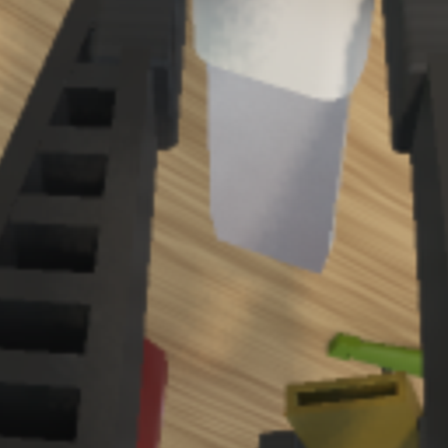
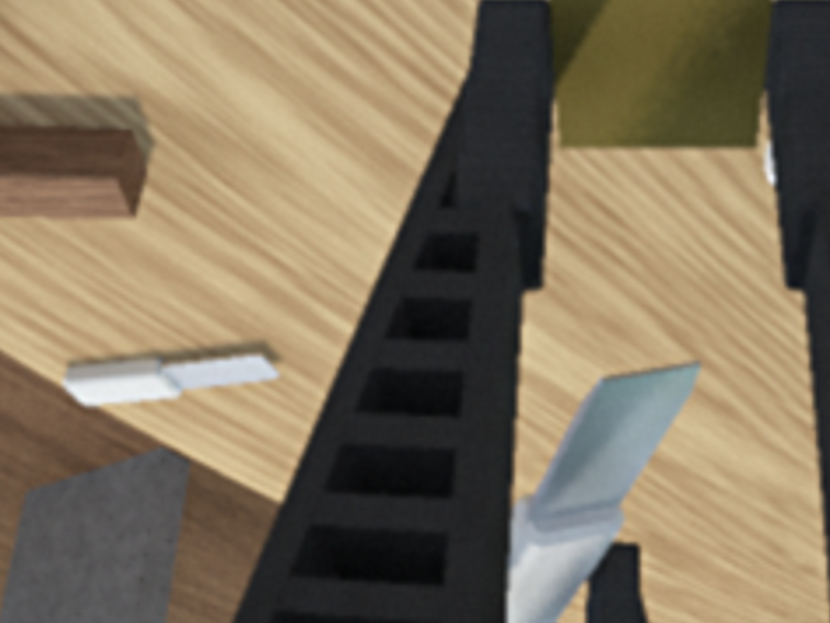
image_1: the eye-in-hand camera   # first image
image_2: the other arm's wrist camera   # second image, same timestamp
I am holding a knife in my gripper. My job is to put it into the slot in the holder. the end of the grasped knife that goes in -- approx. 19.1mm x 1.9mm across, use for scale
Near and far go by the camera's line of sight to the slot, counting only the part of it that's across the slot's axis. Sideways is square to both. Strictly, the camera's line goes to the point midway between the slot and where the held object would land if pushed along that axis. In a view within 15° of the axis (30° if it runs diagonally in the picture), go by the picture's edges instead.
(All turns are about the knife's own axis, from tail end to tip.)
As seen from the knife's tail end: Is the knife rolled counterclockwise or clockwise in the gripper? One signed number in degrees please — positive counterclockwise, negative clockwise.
-21

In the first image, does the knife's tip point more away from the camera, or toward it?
away

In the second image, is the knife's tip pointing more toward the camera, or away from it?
toward

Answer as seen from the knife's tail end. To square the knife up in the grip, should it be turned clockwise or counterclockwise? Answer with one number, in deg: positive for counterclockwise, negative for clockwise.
21

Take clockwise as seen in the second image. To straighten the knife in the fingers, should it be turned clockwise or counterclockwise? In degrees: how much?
21° clockwise
